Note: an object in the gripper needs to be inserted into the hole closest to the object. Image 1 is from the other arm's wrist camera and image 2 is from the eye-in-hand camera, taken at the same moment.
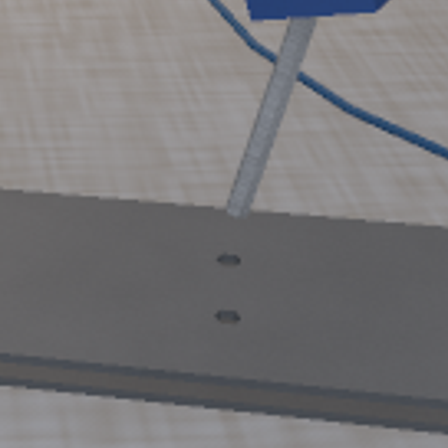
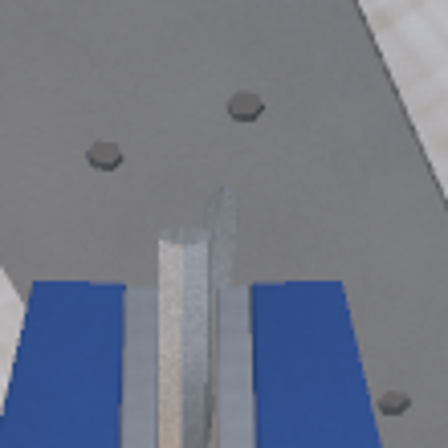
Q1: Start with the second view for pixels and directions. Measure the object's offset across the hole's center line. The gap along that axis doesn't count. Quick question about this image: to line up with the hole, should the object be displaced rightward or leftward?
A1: It should be displaced rightward.
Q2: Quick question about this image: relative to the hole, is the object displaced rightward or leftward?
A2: It's displaced leftward.
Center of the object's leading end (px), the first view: [236, 212]
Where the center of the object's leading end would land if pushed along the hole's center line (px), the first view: [227, 306]
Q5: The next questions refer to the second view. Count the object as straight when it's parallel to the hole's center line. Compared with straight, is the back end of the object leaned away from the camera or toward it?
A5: Toward the camera
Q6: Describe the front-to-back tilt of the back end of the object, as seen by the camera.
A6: Leaning toward the camera
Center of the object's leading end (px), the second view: [224, 202]
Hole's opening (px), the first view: [227, 317]
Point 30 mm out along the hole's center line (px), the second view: [255, 266]
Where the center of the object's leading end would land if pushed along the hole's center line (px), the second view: [221, 116]
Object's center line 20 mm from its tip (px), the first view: [275, 99]
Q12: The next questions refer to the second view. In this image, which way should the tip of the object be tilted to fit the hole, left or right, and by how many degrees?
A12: Left, 4 degrees
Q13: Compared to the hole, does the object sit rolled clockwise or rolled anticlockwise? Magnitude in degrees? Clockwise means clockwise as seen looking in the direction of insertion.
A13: Unclear from this view: probably between 47 degrees clockwise and 15 degrees clockwise. I'd look again from closer, or from another side.
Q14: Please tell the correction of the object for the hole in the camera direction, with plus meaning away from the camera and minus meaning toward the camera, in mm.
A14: -1 mm
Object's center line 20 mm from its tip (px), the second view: [210, 287]
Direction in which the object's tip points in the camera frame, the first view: [-0.19, 0.86, 0.47]
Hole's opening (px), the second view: [245, 107]
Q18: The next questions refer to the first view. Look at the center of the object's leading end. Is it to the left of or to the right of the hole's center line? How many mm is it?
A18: 0 mm
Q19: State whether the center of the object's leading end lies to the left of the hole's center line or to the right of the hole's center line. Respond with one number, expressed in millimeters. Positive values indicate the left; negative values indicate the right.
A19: 0
